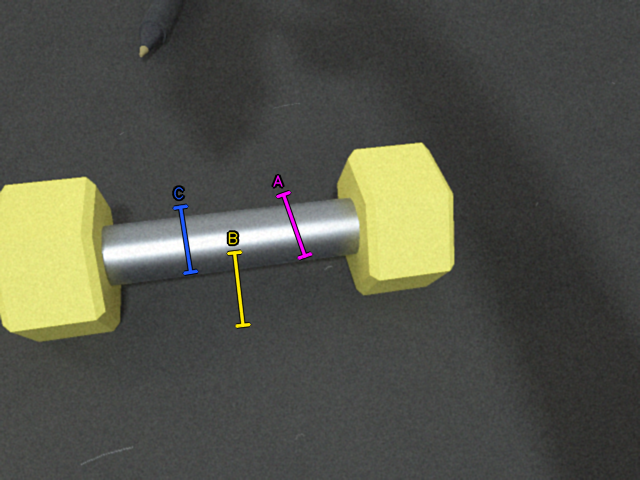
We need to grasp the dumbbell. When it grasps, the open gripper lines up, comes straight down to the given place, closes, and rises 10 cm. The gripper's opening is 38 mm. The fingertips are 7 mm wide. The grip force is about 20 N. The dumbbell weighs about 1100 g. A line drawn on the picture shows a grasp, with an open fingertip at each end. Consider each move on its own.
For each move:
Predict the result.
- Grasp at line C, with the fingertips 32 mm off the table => It slips out of the fingers as they lift.
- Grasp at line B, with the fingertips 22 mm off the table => A finger hits the dumbbell on the way in.
